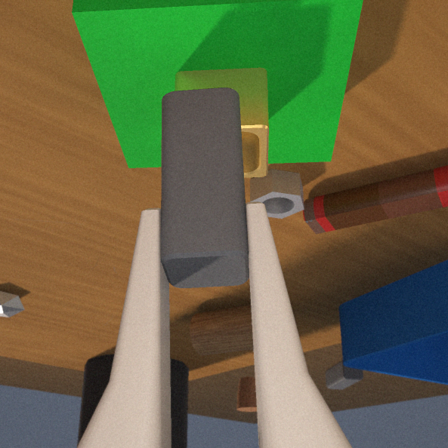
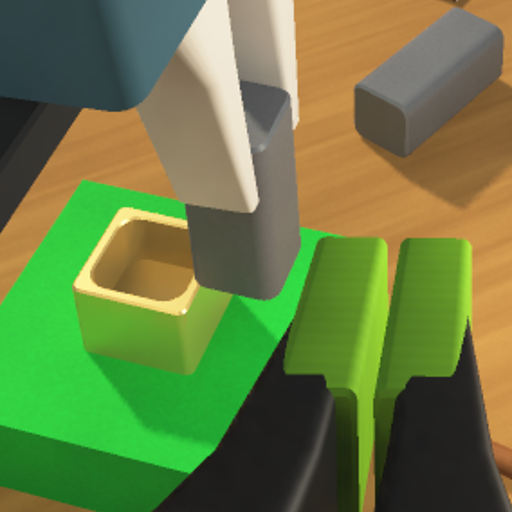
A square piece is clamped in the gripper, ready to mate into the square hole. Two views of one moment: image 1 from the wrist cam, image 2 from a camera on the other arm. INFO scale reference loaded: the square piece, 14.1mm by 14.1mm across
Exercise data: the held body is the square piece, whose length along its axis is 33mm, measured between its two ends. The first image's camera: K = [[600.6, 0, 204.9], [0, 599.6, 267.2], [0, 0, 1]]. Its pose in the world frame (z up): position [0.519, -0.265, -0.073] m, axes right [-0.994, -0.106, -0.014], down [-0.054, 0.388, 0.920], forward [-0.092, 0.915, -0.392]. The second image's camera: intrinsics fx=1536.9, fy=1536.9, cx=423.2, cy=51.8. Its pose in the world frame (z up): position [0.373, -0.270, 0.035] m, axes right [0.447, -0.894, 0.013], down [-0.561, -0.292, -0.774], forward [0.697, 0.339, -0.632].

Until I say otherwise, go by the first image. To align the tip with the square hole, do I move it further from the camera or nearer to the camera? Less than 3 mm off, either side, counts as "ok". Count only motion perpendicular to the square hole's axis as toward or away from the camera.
Further
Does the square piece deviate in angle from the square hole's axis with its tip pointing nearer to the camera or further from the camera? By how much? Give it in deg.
0°
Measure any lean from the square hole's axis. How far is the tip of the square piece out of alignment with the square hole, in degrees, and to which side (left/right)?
2 degrees, left
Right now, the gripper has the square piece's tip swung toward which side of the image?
Left
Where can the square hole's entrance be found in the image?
[222, 155]
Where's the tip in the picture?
[202, 111]
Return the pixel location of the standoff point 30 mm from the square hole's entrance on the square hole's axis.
[222, 287]
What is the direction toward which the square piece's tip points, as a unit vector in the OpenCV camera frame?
[-0.02, -0.92, 0.40]
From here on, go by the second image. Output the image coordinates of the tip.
[248, 262]
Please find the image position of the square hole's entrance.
[151, 257]
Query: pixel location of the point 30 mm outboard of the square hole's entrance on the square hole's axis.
[130, 115]
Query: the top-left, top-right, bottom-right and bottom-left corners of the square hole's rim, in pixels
[126, 214], [215, 233], [177, 303], [84, 282]
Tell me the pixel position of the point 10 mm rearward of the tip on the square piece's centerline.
[244, 219]
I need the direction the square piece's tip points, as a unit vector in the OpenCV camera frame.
[-0.01, 0.75, 0.66]
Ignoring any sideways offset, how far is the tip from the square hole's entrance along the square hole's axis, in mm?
0 mm
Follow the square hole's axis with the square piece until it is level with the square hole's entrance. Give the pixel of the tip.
[248, 264]
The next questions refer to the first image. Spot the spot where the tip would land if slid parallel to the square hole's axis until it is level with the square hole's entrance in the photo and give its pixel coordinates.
[202, 110]
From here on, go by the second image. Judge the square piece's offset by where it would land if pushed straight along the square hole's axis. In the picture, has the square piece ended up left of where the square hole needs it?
No
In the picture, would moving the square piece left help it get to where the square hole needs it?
Yes
